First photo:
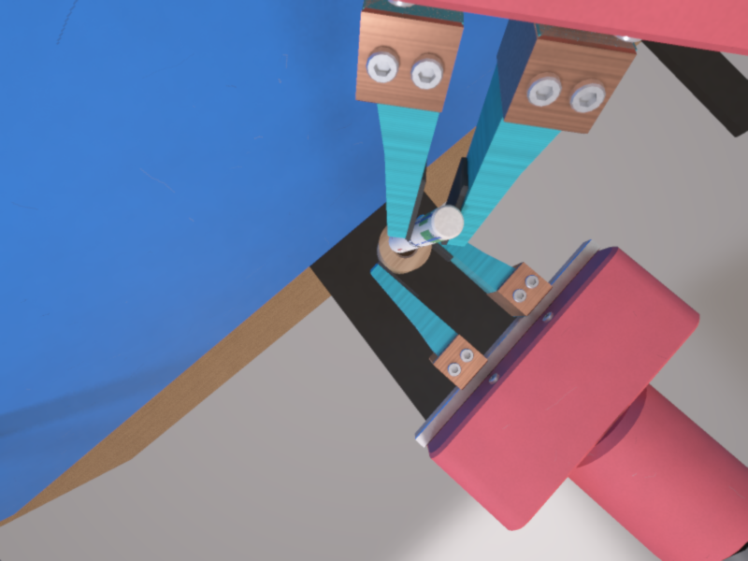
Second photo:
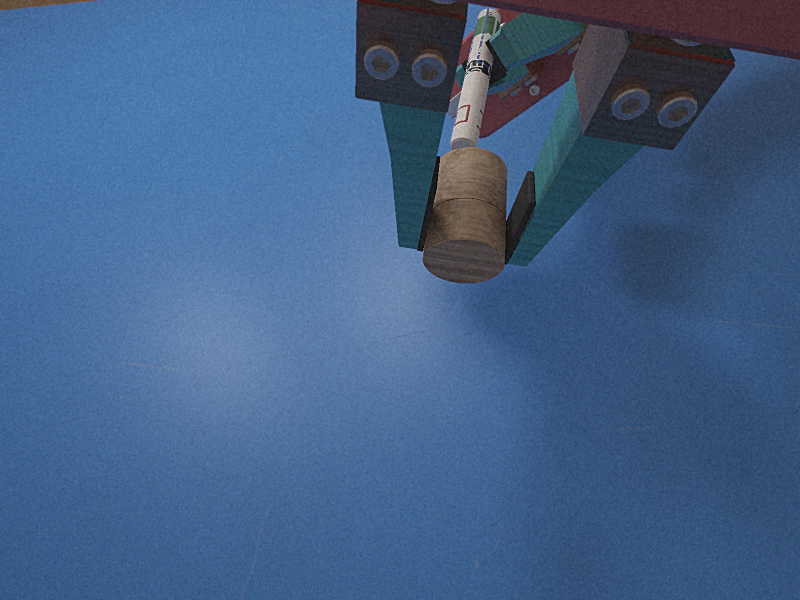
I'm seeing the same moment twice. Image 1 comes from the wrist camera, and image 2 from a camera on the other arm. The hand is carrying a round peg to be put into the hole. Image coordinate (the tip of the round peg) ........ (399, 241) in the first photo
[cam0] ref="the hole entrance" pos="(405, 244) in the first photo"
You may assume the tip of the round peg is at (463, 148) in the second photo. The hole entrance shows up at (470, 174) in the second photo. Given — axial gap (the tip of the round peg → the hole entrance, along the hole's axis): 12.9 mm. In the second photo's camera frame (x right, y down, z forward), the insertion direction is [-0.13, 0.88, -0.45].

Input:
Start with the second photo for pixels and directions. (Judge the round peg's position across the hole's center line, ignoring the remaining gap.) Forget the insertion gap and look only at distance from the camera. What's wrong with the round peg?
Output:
Too far from the camera.
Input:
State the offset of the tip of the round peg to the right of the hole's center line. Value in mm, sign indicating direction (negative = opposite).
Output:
-2.9
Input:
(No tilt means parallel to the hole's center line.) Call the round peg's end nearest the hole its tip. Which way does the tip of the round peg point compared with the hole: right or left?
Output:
Left
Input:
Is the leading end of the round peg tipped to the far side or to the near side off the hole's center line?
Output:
Far side
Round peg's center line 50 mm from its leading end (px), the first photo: (438, 225)
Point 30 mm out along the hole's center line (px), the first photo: (413, 235)
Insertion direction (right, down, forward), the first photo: [-0.02, 0.01, 1.00]
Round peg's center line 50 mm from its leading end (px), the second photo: (485, 35)
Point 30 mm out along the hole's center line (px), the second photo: (475, 105)
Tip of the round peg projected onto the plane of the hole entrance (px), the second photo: (460, 179)
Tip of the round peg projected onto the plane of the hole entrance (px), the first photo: (396, 245)
